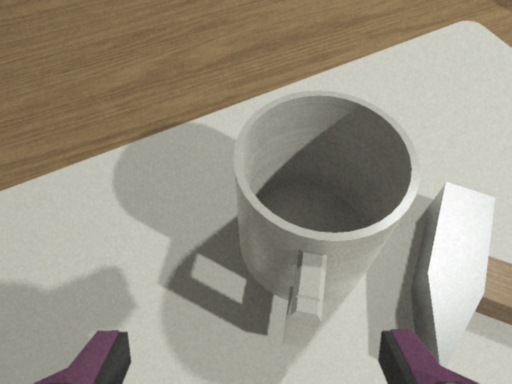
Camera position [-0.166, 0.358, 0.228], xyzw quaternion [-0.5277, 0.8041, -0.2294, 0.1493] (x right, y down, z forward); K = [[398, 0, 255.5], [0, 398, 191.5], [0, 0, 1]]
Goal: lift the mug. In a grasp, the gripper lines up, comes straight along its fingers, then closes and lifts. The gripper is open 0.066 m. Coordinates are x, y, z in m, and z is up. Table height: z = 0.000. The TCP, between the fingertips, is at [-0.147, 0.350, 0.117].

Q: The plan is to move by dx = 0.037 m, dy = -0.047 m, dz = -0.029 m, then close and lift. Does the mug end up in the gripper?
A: No.

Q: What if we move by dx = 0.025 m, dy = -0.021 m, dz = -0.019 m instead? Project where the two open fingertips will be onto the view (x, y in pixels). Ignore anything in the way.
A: [185, 262] and [375, 261]

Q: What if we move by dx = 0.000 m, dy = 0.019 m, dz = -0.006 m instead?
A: [65, 380] and [312, 379]

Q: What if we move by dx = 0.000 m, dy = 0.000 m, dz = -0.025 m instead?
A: [151, 361] and [358, 360]

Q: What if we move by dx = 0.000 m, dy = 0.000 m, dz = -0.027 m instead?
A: [152, 362] and [357, 361]

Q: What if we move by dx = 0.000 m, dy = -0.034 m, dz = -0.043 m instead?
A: [249, 330] and [425, 330]
